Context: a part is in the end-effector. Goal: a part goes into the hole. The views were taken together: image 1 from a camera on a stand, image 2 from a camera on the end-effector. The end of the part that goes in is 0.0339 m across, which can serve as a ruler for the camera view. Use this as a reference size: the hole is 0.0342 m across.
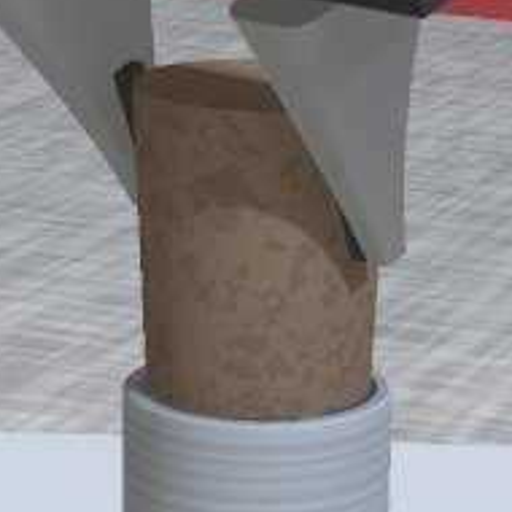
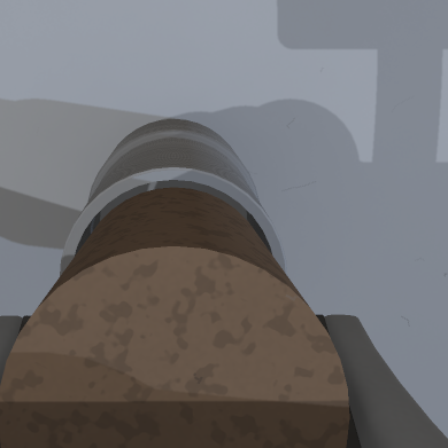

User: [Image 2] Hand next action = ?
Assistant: It's lined up and straight, so guide it straight in.
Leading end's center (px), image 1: [258, 383]
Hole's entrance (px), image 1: [258, 384]
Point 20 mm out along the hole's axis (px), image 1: [260, 248]
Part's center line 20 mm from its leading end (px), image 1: [260, 247]
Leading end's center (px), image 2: [174, 281]
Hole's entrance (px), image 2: [173, 280]
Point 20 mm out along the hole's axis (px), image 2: [173, 327]
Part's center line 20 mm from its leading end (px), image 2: [174, 328]
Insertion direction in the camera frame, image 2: [-0.01, -0.09, 1.00]
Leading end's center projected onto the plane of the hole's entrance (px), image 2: [174, 281]
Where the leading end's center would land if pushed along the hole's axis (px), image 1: [258, 384]
